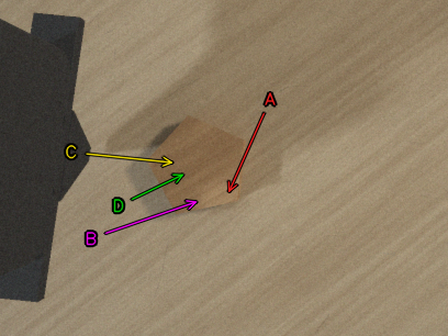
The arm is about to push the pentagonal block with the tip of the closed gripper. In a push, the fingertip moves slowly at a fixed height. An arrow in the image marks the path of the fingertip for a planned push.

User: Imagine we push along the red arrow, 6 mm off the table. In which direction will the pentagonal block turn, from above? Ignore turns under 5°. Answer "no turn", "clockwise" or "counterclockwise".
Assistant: clockwise
